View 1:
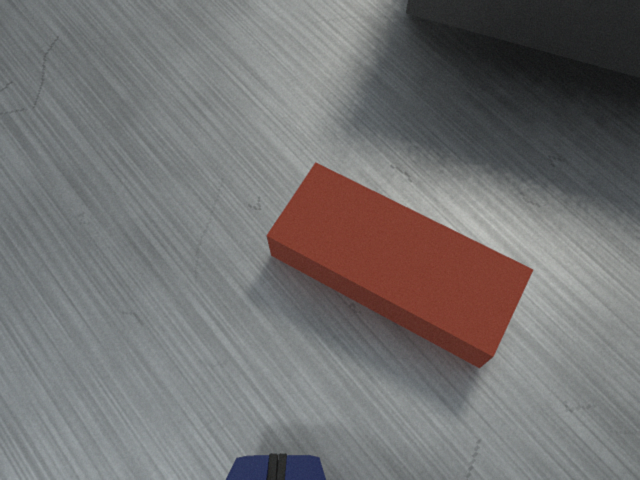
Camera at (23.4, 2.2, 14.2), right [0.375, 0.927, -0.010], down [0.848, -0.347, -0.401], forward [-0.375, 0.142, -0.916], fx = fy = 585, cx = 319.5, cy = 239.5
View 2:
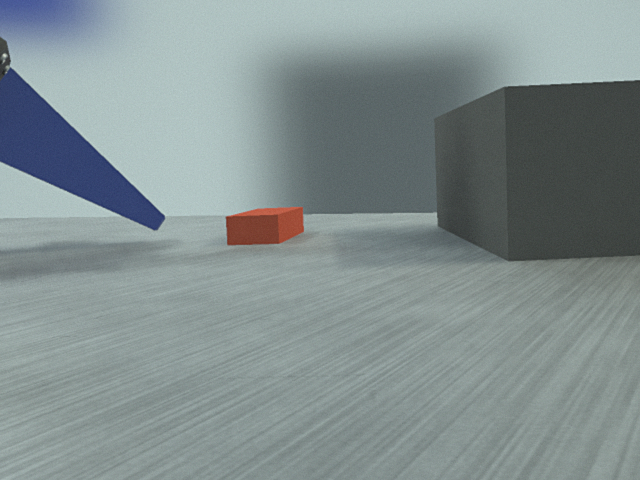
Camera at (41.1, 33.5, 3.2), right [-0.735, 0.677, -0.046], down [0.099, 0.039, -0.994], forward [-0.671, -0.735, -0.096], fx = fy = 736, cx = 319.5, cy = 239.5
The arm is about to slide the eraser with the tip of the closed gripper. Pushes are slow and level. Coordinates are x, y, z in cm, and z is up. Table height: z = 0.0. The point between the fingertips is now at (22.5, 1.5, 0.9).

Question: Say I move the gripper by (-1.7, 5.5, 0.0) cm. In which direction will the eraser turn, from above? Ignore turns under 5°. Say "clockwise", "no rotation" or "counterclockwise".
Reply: counterclockwise

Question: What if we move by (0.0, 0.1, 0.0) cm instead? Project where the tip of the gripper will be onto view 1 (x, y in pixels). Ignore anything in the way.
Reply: (282, 464)
